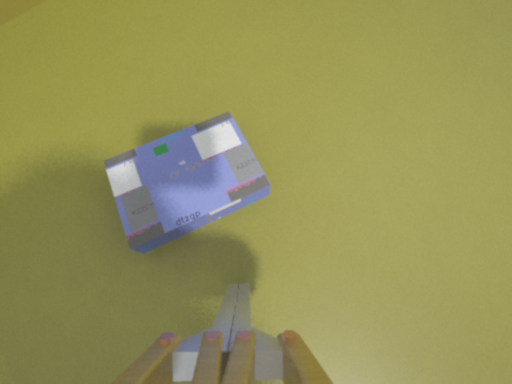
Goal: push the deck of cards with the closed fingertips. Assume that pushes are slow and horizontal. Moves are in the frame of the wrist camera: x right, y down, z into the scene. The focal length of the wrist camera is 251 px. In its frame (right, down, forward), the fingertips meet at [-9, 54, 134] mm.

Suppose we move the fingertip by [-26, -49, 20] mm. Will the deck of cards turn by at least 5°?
No.

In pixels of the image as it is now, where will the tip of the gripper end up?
[199, 198]

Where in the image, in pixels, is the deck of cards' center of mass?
[188, 178]

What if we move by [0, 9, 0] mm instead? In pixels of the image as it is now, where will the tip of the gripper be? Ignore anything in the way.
[239, 310]

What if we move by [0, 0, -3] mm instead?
[238, 294]
